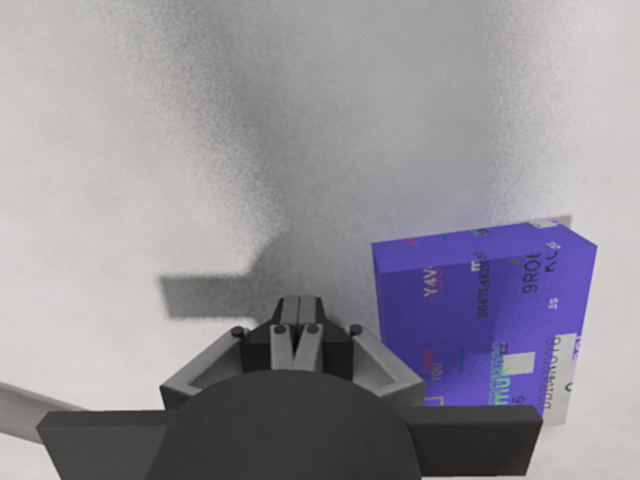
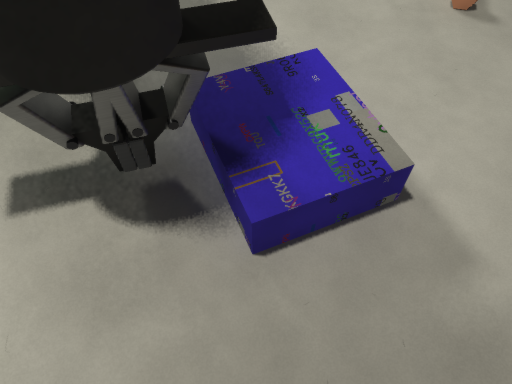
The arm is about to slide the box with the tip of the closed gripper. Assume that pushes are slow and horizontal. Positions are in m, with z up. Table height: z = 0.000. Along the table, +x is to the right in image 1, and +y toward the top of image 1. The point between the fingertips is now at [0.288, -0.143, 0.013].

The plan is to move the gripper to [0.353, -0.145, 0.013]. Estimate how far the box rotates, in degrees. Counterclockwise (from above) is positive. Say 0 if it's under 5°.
-14

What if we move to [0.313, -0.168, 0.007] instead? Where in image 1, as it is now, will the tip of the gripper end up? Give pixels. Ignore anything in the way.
[357, 352]

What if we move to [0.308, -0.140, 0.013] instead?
[348, 308]

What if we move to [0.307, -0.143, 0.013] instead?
[346, 315]

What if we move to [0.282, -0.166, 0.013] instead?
[289, 356]

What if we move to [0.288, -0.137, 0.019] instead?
[300, 312]
